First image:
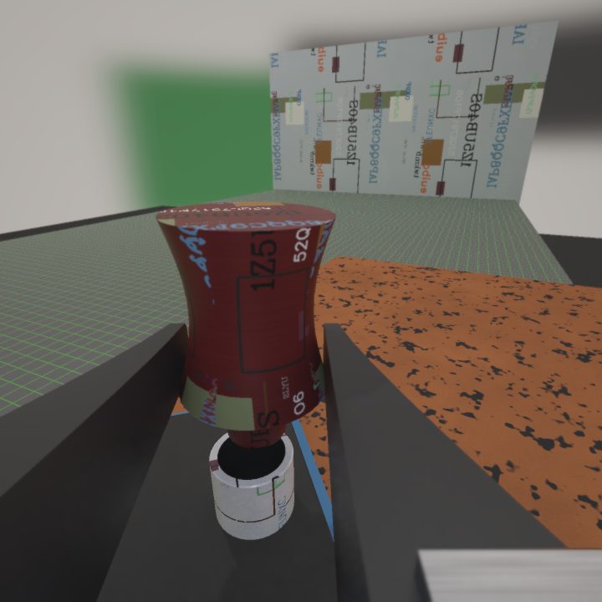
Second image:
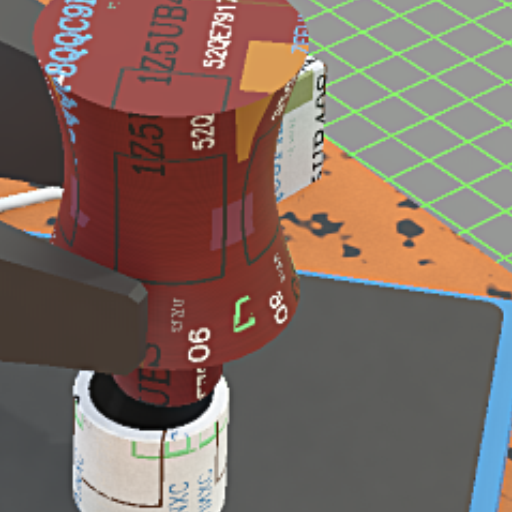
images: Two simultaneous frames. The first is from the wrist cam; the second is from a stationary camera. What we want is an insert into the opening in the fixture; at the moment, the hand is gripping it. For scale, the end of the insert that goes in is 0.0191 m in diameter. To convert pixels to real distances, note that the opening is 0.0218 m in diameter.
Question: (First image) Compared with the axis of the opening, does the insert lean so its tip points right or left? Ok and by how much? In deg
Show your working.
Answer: Tip at [257, 427]
50 mm back along its center line: [251, 282]
If it were straight, that would be at [247, 282]
The difference has a component of 3.5 px right
At about 3.7 px/mm, that's 3.5 / 3.7 = 0.9 mm
Its top leans asin(0.9 / 50) = 1° that way, so its tip points left
=> 1° left

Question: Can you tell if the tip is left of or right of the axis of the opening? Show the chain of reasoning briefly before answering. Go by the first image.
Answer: Tip at [257, 427], opening at [251, 451]
Gap along the axis ≈ 6.5 mm
Pushed straight in, it lands at [258, 443]
Its miss has a component of 6.7 px right
Scale that way ≈ 3.11 px/mm
Offset = 6.7 / 3.11 = 2.2 mm
=> Right

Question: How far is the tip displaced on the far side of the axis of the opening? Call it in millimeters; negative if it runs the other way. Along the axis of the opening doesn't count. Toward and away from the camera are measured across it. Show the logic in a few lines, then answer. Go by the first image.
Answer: The first image: tip at [257, 427], opening at [251, 451]
The second image: tip at [166, 371], opening at [151, 390]
Let g be the gap along the axis, d the offset away from the first image's camera, and s the offset to the right in the first image
s ≈ 2.2 mm
In the first image it looks 7.0 mm out along the axis: 0.72 g + 0.7 d - 0.01 s = 7.0
In the second image it looks 2.6 mm across the axis (right is positive): 0.96 d - 0.28 s = 2.6
Solving: g = 6.5 mm, d = 3.4 mm
=> 3.4
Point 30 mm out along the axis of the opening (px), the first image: [246, 372]
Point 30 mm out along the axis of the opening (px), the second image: [153, 249]
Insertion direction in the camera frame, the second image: [0.01, 0.88, 0.47]
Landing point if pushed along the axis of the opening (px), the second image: [166, 401]
